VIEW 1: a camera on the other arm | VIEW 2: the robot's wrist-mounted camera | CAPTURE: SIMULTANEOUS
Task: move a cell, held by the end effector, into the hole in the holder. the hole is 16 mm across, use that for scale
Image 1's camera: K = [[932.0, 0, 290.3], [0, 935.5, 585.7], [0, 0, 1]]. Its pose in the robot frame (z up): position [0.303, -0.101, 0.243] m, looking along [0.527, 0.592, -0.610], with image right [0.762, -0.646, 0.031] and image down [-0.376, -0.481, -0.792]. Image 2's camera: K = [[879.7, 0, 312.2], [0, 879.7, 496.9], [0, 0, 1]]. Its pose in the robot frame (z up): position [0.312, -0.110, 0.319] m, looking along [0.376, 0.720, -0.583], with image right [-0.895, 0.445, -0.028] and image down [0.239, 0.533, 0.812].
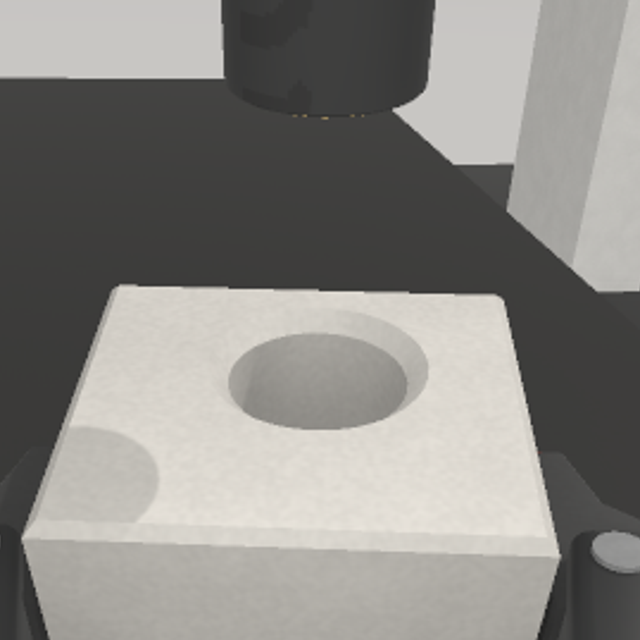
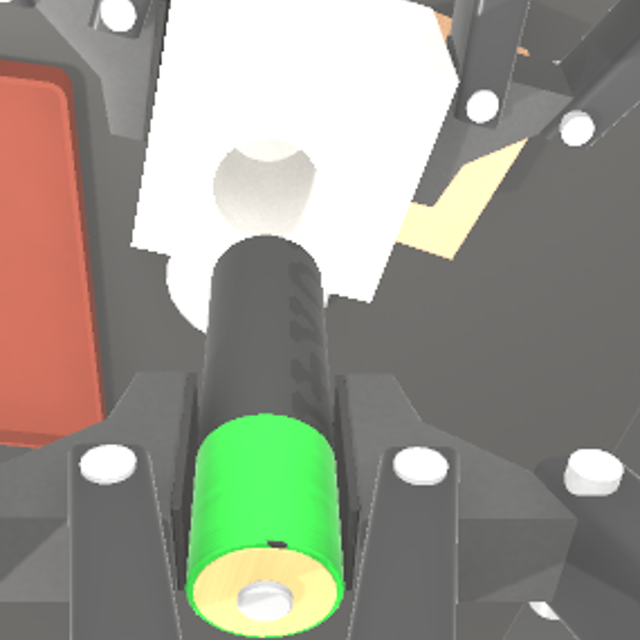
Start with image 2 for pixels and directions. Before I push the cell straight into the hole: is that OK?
Yes. It's lined up and straight, so guide it straight in.
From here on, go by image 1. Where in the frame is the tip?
[325, 84]
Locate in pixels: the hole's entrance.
[318, 364]
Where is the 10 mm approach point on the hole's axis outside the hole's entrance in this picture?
[321, 255]
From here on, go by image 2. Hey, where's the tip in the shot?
[266, 283]
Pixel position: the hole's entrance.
[267, 196]
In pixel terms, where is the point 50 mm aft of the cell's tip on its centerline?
[265, 595]
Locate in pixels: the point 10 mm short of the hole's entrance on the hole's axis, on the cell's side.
[267, 232]
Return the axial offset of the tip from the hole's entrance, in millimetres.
23 mm
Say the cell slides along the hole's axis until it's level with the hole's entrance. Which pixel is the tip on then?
[267, 196]
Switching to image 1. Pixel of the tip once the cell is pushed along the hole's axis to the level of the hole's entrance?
[318, 364]
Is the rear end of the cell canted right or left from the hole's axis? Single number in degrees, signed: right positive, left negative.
0
